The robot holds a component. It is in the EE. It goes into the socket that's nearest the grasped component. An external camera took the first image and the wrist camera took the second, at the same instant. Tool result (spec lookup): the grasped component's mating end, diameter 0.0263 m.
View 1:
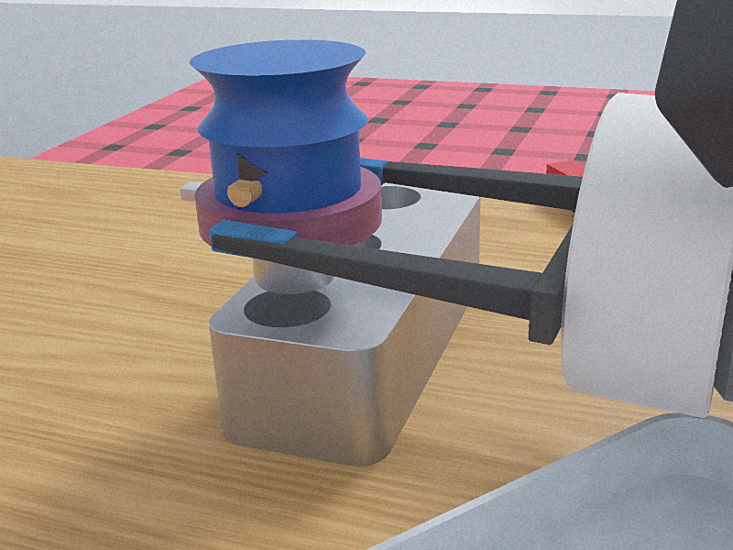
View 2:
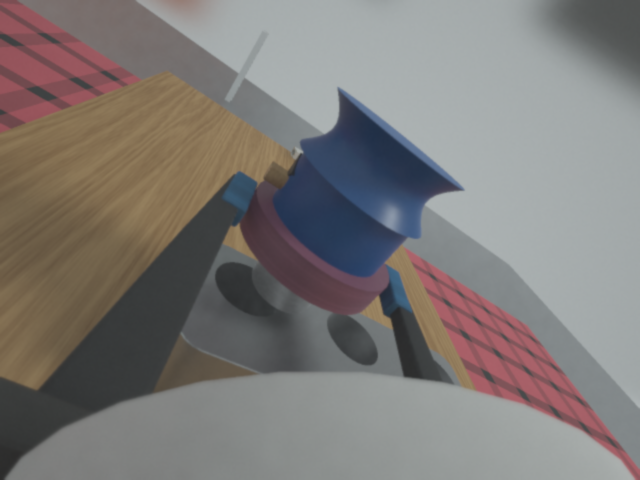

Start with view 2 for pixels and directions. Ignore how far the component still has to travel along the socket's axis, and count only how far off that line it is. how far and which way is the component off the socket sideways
9.7 mm right
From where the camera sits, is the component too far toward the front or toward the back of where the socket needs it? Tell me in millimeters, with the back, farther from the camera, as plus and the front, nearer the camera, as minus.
+5.2 mm
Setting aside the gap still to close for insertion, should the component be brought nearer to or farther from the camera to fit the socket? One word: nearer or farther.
nearer
